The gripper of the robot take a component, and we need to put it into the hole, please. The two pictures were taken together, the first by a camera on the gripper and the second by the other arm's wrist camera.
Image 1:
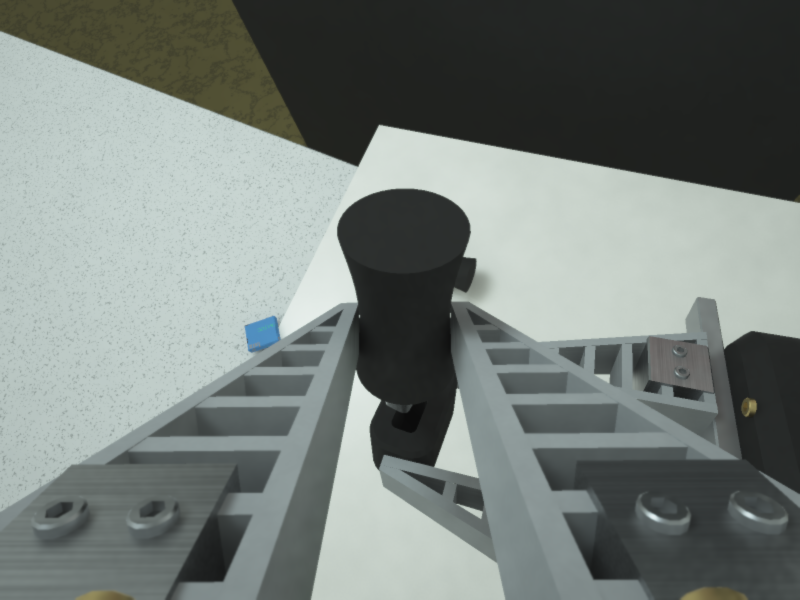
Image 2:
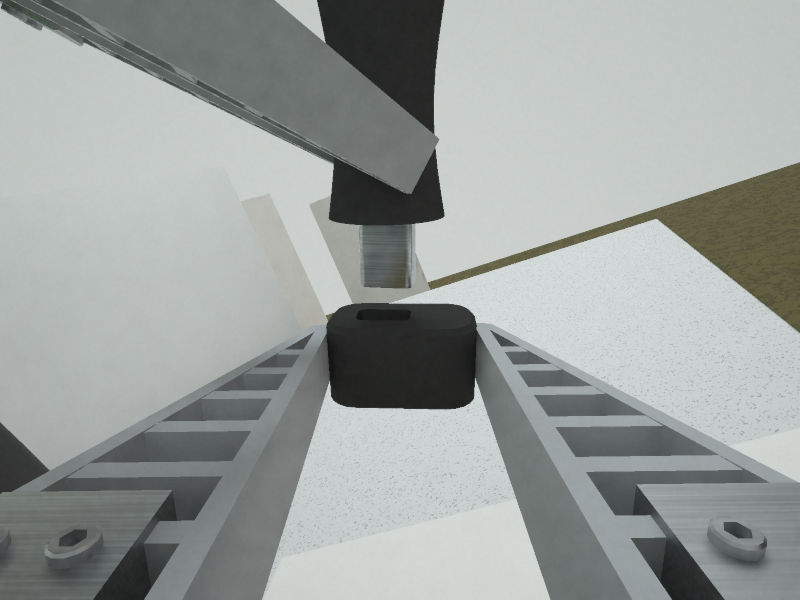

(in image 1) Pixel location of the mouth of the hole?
(409, 411)
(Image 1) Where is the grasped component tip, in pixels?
(405, 393)
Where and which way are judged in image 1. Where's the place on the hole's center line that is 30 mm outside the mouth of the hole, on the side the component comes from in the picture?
(409, 347)
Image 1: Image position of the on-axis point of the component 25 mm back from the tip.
(404, 337)
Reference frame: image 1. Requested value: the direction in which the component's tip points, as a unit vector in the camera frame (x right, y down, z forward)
[0.01, 0.68, 0.74]
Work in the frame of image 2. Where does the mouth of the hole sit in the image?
(383, 314)
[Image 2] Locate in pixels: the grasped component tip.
(388, 283)
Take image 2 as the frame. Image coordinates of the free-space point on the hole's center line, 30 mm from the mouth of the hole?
(379, 179)
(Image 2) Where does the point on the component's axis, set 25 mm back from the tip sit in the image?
(385, 170)
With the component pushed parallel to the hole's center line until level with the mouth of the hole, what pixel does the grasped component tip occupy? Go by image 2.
(389, 312)
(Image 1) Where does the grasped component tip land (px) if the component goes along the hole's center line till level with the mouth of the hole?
(405, 406)
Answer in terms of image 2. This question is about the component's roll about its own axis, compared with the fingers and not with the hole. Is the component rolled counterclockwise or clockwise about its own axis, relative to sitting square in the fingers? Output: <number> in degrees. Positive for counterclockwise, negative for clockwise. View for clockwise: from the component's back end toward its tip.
-29
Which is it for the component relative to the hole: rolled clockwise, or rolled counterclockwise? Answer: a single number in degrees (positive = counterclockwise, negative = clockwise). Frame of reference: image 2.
-8
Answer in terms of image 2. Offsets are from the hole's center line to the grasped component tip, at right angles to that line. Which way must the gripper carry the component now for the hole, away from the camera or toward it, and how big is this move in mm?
Toward the camera, 1.5 mm.
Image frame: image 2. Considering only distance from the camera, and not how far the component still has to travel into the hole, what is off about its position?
It is too far from the camera
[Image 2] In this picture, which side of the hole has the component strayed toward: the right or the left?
It has strayed toward the right.
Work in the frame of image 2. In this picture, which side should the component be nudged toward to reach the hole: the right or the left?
It should be nudged toward the left.
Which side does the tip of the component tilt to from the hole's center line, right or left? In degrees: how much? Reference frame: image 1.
0°
